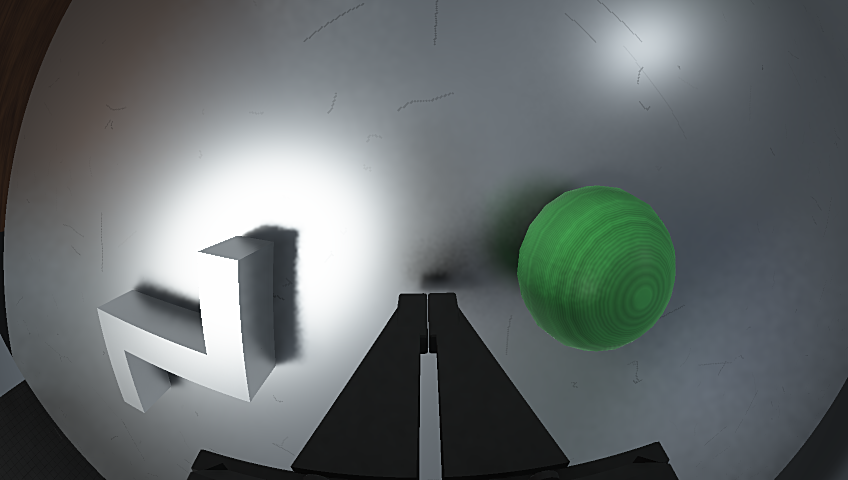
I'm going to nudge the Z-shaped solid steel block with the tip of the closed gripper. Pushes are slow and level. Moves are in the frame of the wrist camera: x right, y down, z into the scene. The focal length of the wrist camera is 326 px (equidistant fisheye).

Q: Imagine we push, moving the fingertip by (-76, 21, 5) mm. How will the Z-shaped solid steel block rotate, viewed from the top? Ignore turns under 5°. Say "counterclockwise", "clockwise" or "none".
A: none

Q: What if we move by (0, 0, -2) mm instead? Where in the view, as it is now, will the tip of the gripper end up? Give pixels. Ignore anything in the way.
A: (427, 302)

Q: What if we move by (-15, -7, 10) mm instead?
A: (388, 277)

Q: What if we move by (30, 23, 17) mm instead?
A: (497, 346)

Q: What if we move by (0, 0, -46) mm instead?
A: (429, 341)

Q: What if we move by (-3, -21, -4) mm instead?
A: (418, 241)
